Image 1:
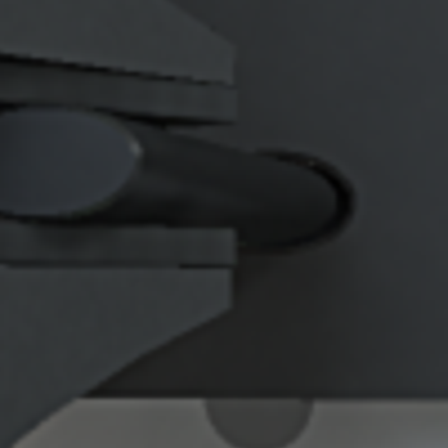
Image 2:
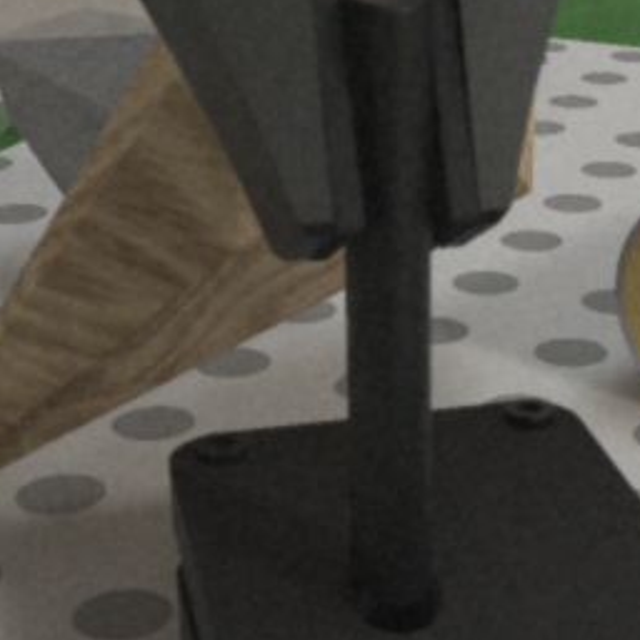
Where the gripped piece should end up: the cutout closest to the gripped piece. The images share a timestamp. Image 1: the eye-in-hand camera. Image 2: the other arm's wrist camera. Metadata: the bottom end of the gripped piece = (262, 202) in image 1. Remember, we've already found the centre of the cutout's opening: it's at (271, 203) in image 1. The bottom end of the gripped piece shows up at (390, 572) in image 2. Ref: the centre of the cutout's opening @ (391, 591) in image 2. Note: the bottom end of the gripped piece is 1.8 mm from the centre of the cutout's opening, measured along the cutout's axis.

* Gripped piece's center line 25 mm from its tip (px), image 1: (173, 186)
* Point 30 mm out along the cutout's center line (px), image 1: (163, 185)
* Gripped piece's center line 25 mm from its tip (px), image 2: (388, 313)
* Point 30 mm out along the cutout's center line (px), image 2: (387, 278)
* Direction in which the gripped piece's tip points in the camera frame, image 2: [-0.03, 0.92, 0.40]
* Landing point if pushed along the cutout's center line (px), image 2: (391, 589)
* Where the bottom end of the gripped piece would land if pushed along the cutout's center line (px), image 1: (268, 203)
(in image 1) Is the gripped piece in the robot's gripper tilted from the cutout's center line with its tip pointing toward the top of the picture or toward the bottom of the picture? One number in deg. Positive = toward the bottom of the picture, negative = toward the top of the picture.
0
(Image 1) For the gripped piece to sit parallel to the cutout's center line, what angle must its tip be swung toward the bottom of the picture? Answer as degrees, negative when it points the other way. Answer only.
0
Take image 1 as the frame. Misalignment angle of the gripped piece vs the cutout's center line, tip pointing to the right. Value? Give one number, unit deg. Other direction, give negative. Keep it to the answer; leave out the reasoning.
0
